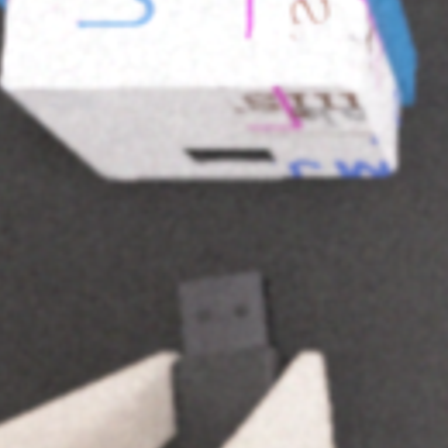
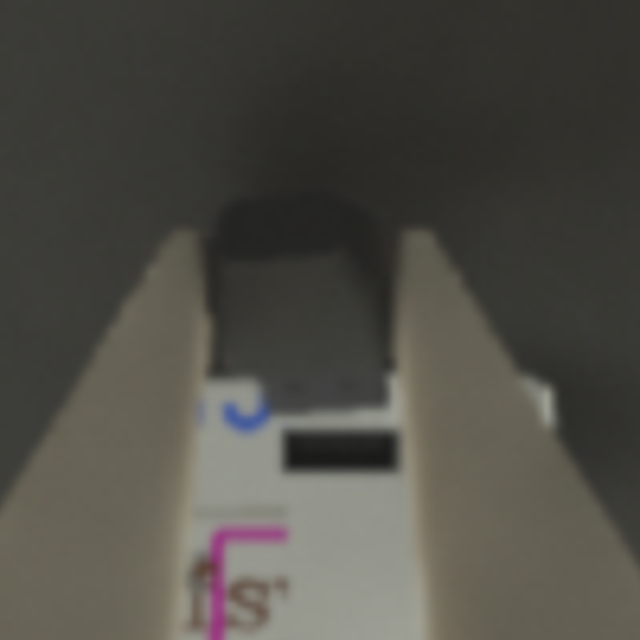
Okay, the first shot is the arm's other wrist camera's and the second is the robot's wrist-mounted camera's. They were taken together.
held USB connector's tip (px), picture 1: (223, 280)
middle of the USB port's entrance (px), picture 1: (230, 154)
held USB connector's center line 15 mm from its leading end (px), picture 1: (233, 378)
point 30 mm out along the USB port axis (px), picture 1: (222, 343)
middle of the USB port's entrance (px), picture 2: (340, 450)
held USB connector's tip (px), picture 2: (328, 394)
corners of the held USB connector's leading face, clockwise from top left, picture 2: (269, 378), (388, 369), (389, 410), (268, 418)
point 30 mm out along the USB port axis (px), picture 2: (342, 308)
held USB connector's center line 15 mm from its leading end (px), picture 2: (306, 316)
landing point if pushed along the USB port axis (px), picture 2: (328, 489)
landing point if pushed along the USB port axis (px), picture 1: (229, 142)

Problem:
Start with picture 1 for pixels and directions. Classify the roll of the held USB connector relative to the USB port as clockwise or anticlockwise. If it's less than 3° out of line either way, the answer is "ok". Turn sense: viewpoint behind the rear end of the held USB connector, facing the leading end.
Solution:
ok

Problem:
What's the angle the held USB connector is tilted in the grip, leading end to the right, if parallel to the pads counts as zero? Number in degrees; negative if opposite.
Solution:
-9

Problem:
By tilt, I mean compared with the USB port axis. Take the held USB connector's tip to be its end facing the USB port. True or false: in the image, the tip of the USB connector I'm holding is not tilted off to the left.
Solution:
False

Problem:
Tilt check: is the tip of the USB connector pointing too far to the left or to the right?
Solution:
left

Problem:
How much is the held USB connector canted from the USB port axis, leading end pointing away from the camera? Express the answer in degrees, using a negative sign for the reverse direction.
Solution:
3

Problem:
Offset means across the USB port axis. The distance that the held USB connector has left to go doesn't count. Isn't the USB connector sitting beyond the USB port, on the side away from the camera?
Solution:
No

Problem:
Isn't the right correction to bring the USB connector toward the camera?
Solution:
No
